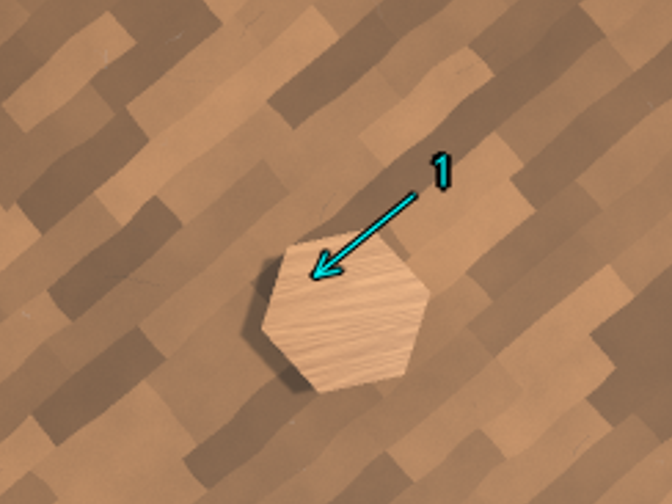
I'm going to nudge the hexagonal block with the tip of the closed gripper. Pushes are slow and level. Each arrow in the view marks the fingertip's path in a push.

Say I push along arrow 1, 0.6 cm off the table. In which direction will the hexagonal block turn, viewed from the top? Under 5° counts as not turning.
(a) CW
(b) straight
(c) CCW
c
